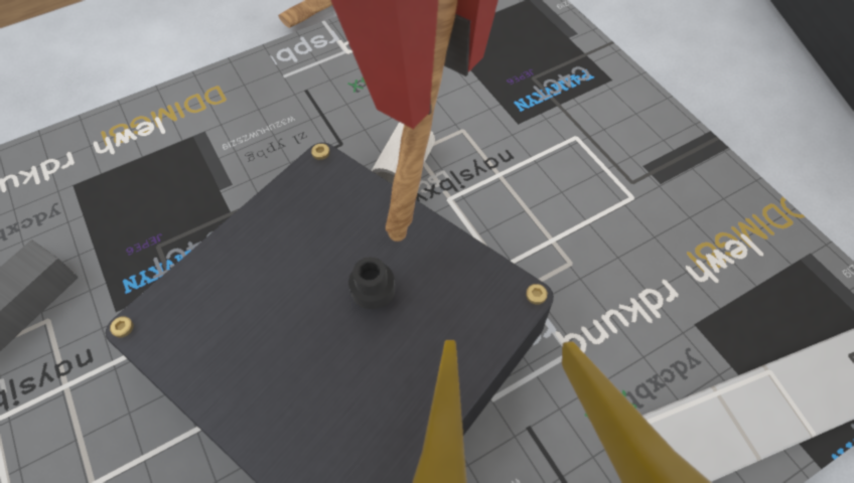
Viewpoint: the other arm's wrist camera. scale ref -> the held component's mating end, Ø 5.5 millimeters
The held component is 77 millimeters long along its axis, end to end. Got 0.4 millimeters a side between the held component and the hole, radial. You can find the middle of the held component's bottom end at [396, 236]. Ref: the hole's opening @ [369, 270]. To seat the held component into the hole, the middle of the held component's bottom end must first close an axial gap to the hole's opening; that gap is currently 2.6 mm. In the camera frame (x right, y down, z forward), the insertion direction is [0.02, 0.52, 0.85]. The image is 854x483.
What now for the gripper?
Tilt the held component's upper end 13.4° left and 13.0° towards the camera, pivoting on its tip. Move the held component 9.9 mm left and 9.1 mm towards the camera. Then slide it straight in.
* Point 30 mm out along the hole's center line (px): [357, 215]
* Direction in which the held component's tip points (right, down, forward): [-0.17, 0.72, 0.68]
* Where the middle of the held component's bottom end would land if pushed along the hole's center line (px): [397, 240]
